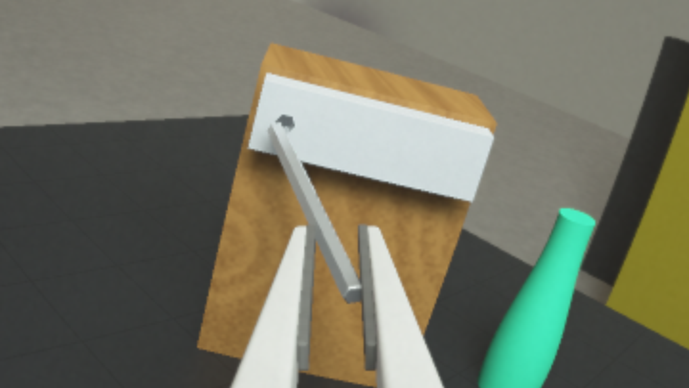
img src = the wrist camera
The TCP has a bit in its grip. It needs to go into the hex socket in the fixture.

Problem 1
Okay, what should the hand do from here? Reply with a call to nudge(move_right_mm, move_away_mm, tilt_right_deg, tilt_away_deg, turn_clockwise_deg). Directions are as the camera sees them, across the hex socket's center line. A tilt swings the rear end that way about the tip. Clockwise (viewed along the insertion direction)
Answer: nudge(2.1, -1.1, -18, -6, 15)
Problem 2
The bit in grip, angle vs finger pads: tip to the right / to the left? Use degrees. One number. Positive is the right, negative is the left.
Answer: -16
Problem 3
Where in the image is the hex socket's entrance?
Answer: (285, 123)
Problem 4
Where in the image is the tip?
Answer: (275, 129)
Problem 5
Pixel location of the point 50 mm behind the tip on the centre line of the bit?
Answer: (326, 238)
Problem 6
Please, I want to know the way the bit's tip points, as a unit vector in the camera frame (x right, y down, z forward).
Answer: [-0.28, -0.41, 0.87]
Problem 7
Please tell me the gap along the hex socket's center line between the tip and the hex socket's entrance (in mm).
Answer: 3.2 mm
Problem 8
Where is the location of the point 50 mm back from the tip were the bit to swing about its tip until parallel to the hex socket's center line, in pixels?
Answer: (257, 203)
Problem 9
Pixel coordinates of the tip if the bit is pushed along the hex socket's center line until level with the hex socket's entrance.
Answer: (276, 125)
